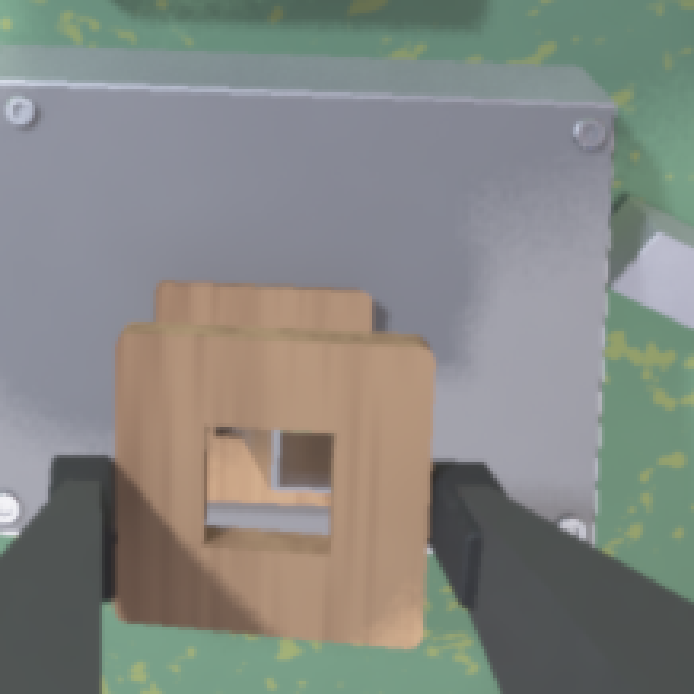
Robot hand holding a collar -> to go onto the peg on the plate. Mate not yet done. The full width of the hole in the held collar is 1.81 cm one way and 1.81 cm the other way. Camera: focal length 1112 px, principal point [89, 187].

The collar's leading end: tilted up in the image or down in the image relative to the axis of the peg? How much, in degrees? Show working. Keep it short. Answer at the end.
Leading end at [268, 471]
10 mm back along its center line: [267, 499]
If it were straight, that would be at [279, 491]
The difference has a component of 8.8 px down in the image
At about 7.18 px/mm, that's 8.8 / 7.18 = 1.2 mm
Its back end leans asin(1.2 / 10) = 7° that way, so its leading end points up in the image
Answer: up, 7°
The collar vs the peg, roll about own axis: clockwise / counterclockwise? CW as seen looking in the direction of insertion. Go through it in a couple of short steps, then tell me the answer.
Across its leading end, its midline runs from [121, 461] to [422, 482]
Matched to the peg, that would run from [121, 458] to [422, 486]
So it's rolled about 2° counterclockwise
Answer: counterclockwise
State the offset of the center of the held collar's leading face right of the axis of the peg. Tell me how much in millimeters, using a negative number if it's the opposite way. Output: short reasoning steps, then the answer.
Leading end at [268, 471], peg at [306, 460]
Gap along the axis ≈ 12.1 mm
Pushed straight on, it lands at [256, 450]
Its miss has a component of 50.0 px left
Scale that way ≈ 6.33 px/mm
Offset = 50.0 / 6.33 = 7.9 mm
Answer: -7.9
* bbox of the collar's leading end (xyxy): [120, 320, 429, 624]
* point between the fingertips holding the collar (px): [267, 492]
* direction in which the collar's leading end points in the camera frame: [0.17, -0.14, 0.98]
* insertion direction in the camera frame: [0.01, -0.02, 1.00]
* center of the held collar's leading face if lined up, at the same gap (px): [322, 481]
